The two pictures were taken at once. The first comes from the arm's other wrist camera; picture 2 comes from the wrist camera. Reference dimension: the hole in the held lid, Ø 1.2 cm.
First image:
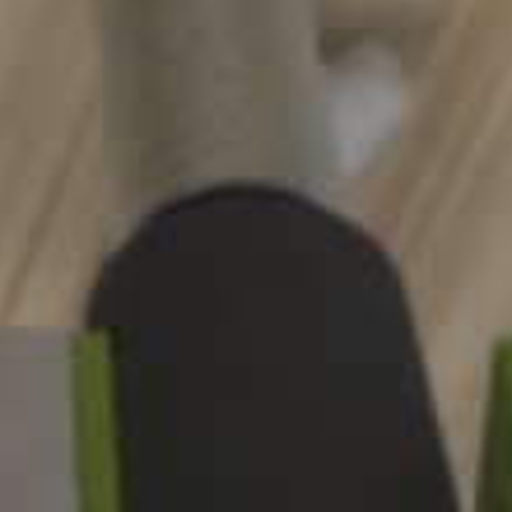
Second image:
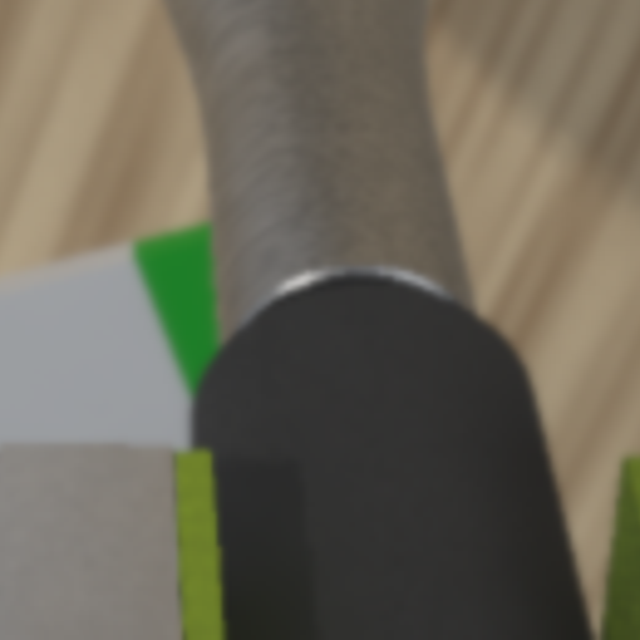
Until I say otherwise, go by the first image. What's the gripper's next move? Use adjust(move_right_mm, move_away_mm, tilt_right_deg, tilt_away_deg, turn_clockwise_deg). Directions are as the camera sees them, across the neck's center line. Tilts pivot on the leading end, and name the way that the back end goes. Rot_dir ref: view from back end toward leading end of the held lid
adjust(0.0, 0.0, 0, 0, 0)
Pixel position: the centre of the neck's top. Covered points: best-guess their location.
x=240, y=280
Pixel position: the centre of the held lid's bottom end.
x=245, y=320
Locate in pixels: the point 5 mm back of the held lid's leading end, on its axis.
x=259, y=410
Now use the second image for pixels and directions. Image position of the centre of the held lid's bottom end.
x=362, y=417
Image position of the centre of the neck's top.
x=355, y=374
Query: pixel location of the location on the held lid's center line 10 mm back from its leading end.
x=391, y=616
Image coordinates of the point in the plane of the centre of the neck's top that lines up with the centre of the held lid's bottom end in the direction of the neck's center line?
x=355, y=374
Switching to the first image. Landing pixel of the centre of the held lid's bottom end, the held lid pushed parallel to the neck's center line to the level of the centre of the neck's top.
x=239, y=280
